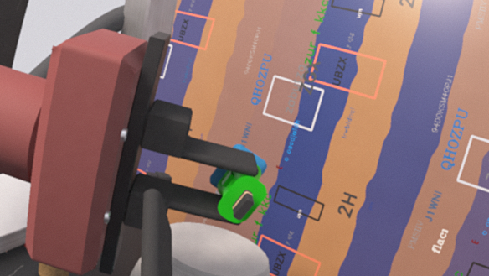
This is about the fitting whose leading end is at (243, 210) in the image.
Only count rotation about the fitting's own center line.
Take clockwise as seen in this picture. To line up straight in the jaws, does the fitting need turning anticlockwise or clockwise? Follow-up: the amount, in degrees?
Anticlockwise, 20°
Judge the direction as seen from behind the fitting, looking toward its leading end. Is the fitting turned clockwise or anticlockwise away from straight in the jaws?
Anticlockwise
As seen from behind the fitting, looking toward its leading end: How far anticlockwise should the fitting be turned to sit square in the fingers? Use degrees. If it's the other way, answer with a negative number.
-20
